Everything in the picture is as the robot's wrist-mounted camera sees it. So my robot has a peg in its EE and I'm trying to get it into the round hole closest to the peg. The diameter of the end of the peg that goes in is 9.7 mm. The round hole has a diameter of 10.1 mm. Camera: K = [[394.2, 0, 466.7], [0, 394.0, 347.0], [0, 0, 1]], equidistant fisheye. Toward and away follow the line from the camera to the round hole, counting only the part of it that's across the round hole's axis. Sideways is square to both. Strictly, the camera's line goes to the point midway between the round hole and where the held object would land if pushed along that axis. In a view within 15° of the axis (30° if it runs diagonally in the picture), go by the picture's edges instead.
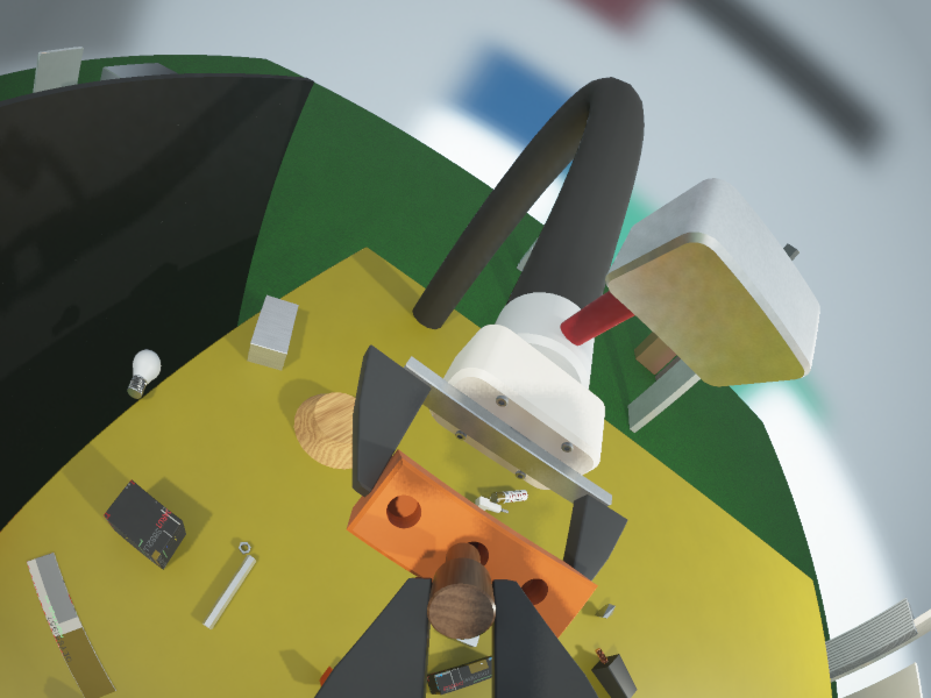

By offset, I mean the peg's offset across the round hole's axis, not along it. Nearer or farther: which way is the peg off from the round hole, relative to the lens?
Nearer

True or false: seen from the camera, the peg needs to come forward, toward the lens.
False

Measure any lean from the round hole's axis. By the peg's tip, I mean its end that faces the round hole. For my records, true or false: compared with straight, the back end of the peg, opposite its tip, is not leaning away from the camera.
True

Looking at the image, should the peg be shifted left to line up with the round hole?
No

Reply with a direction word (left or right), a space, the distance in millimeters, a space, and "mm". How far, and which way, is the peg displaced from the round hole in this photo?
left 2.3 mm

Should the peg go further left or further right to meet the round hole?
right

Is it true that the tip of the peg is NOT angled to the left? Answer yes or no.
yes

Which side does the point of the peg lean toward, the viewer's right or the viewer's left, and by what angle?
The viewer's right, 11°
